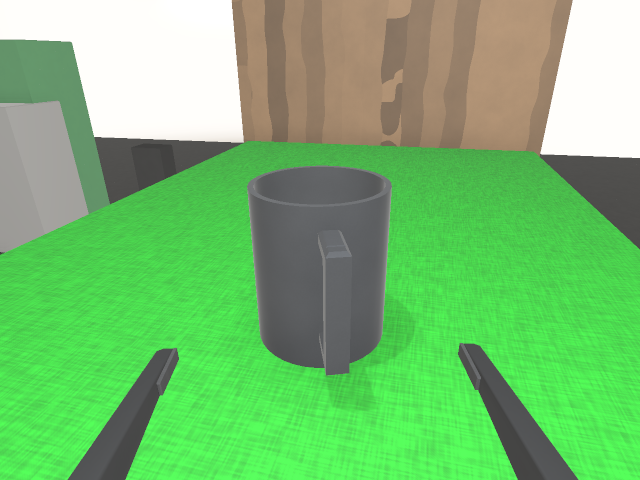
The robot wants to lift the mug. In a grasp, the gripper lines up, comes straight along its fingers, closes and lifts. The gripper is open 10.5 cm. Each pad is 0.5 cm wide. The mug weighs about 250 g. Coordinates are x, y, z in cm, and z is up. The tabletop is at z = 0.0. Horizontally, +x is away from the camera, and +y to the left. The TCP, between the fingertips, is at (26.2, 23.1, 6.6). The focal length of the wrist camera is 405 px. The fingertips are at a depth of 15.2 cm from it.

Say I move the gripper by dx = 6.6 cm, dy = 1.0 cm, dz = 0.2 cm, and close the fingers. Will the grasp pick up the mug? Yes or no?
Yes
